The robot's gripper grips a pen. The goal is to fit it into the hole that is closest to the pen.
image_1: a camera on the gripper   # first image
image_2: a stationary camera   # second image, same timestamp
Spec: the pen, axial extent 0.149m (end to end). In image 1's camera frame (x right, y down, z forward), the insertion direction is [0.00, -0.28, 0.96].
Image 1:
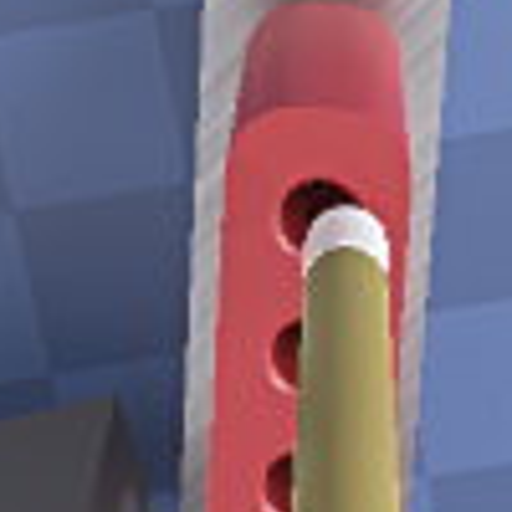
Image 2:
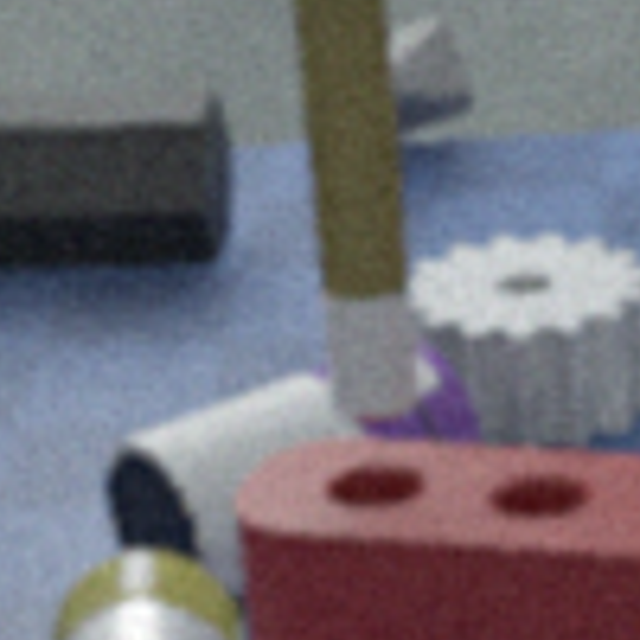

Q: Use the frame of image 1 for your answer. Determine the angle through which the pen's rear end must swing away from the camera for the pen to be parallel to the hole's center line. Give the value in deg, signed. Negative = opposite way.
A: 0

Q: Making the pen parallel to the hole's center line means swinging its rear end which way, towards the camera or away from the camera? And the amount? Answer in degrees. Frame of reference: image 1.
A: 0°

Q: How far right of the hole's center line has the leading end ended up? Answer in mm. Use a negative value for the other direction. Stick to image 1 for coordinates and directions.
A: +3.5

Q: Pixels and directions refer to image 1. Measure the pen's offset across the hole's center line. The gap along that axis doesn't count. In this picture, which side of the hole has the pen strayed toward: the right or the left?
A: It has strayed toward the right.
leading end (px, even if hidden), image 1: (345, 242)
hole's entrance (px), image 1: (318, 219)
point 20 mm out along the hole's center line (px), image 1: (316, 275)
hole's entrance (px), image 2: (375, 485)
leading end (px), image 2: (376, 406)
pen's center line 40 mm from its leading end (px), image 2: (345, 67)
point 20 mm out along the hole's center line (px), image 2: (359, 321)
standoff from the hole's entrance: 8.2 mm
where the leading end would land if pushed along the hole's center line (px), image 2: (382, 472)
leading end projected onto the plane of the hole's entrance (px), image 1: (345, 220)

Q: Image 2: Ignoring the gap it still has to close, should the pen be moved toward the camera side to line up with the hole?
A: Yes

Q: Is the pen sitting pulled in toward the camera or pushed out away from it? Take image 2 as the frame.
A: Pushed out away from the camera, 3.4 mm.
